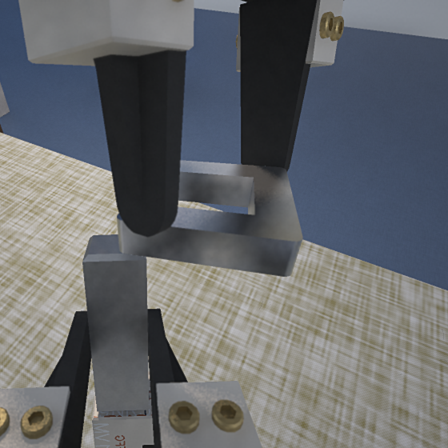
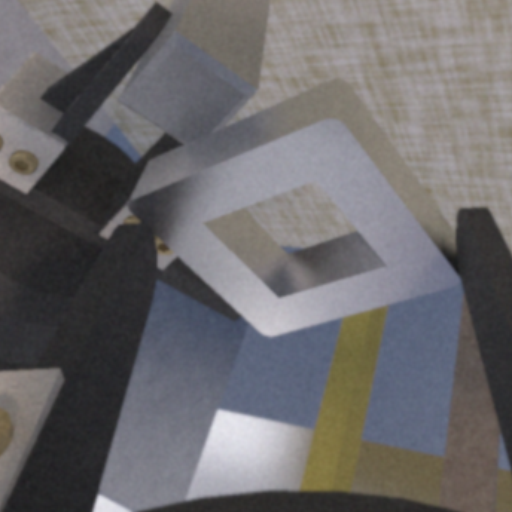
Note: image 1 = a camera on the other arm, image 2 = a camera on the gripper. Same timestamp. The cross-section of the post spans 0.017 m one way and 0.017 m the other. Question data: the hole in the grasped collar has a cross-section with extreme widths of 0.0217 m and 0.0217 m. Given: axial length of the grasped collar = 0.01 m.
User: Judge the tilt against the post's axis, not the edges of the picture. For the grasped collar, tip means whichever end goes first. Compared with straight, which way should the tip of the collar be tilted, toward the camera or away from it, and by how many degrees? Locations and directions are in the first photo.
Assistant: Toward the camera, 12°
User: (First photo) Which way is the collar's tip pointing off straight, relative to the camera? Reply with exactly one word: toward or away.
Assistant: away
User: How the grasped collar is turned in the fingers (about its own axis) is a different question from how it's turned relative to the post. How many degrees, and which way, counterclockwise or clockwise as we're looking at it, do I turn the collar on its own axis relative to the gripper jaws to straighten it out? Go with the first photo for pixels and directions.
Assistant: 30 degrees clockwise
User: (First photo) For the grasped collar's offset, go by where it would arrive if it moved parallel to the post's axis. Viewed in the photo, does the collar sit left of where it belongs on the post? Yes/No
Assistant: No
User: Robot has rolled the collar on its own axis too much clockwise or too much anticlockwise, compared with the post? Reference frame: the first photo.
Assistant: clockwise
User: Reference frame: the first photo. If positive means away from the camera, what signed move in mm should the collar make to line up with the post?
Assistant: -2.2 mm
